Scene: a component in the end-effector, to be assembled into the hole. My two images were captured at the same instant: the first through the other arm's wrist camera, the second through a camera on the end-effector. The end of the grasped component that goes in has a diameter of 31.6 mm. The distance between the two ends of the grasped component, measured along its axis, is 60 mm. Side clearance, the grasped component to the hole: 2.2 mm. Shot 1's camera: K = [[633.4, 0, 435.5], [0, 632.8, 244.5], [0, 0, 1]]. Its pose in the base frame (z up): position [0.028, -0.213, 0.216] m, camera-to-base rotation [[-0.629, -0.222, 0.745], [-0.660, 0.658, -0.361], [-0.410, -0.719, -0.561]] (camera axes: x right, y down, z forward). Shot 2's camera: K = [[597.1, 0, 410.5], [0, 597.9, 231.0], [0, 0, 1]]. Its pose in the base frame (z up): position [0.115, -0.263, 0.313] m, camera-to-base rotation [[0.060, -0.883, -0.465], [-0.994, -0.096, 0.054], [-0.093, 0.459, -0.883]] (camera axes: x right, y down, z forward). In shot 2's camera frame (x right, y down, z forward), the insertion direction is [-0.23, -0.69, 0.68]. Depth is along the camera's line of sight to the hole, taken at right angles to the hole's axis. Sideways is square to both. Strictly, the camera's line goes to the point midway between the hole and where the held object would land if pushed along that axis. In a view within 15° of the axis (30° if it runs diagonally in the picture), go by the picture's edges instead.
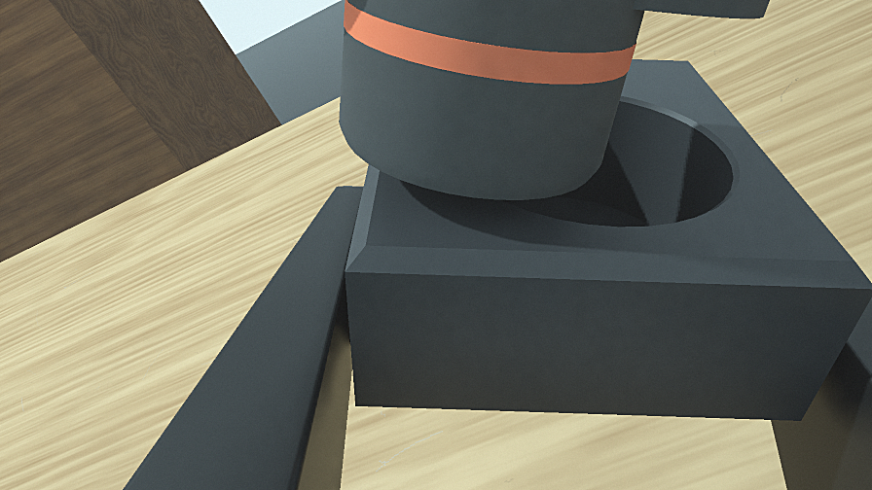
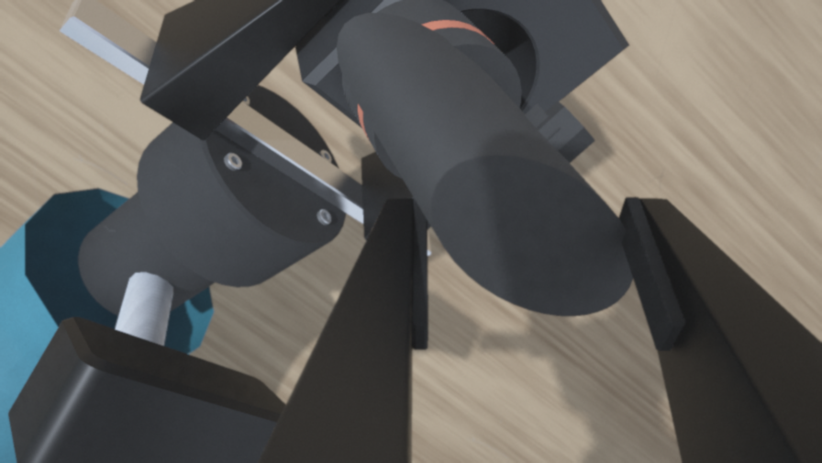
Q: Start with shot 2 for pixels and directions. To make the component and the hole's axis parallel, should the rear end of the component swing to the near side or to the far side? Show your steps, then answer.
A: If it were straight, the component would be seen about 32° from end-on
It's seen about 37° from end-on
Its rear end leans 37 - 32 = 5° to the far side, so its tip points to the near side
So: near side
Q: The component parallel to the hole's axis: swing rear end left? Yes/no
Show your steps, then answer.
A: Tip at (408, 65)
50 mm back along its center line: (519, 211)
If it were straight, that would be at (477, 219)
The difference has a component of 40.5 px right
At about 6.14 px/mm, that's 40.5 / 6.14 = 6.6 mm
Its rear end leans asin(6.6 / 50) = 8° that way, so its tip points left
So: yes
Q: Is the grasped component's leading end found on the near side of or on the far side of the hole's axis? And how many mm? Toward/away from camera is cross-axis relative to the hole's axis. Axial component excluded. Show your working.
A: Shot 2: tip at (408, 65), hole at (465, 84)
Shot 1: tip at (469, 143), hole at (588, 145)
Let g be the gap along the axis, d the offset away from shot 2's camera, and s the offset to the right in shot 2
s ≈ -9.4 mm
In shot 2 it looks -10.0 mm out along the axis: 0.59 g + 0.81 d + 0.04 s = -10.0
In shot 1 it looks -1.8 mm out along the axis: 0.9 g - 0.01 d + 0.44 s = -1.8
Solving: g = 2.4 mm, d = -13.7 mm
So: near side, 13.7 mm
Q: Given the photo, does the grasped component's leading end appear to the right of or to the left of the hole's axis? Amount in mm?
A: left, 9.4 mm
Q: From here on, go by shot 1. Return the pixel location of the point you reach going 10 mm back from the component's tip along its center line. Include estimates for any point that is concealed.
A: (483, 61)
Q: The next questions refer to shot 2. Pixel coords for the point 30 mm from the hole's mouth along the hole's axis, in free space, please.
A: (508, 162)
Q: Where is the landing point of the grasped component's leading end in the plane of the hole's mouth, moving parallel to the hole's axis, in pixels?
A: (405, 59)
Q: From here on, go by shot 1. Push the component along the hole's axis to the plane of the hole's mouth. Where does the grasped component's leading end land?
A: (468, 161)
